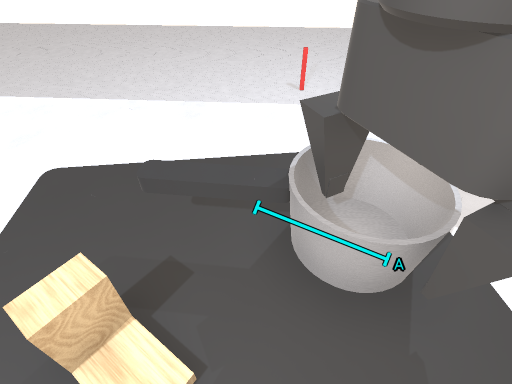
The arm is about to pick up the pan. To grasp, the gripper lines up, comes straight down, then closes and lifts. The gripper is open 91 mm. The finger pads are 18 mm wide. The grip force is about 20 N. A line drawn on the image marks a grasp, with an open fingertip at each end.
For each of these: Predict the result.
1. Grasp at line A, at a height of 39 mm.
A finger hits the pan on the way in.
